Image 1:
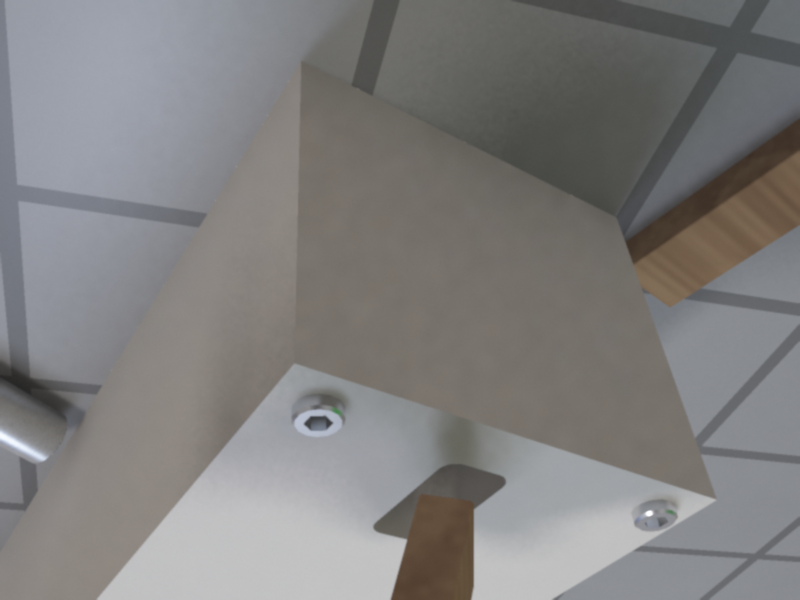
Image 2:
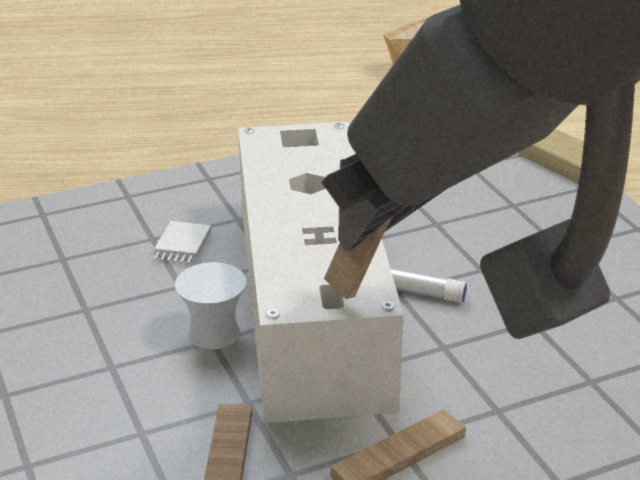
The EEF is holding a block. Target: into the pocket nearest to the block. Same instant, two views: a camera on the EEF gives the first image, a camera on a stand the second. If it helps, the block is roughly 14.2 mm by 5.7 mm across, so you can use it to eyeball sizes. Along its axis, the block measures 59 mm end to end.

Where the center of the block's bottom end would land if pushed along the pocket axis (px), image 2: (339, 302)
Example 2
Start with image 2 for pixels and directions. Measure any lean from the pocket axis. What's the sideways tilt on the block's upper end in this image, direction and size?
Right, 20.4°
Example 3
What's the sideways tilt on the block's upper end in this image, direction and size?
Right, 20.4°
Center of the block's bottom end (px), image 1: (447, 541)
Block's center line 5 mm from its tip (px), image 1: (439, 579)
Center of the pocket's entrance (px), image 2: (331, 296)
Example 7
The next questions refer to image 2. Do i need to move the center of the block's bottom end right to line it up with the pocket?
No
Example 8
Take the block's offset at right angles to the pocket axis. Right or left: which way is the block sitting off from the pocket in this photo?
right
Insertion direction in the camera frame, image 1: [-0.07, -0.73, 0.68]
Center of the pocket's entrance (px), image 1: (437, 505)
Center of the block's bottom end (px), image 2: (339, 288)
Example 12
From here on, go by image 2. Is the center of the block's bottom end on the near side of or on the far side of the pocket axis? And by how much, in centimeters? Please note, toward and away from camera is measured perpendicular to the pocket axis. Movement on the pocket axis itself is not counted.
Near side, 0.41 cm
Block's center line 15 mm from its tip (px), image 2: (352, 258)
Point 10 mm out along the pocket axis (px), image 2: (331, 276)
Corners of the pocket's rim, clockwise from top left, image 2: (318, 285), (339, 283), (345, 308), (323, 309)
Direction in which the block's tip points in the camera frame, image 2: [-0.34, 0.80, 0.48]
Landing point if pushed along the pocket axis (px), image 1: (441, 483)
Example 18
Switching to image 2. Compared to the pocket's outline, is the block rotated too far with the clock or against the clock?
against
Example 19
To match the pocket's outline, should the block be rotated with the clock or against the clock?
with
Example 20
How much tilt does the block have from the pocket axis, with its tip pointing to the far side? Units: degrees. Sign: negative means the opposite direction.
-2.1
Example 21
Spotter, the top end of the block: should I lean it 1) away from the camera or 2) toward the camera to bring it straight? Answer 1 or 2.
2
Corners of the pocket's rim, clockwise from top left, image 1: (366, 530), (448, 460), (513, 479), (428, 544)
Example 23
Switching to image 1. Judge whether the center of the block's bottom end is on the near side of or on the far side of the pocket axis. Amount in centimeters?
Near side, 0.50 cm
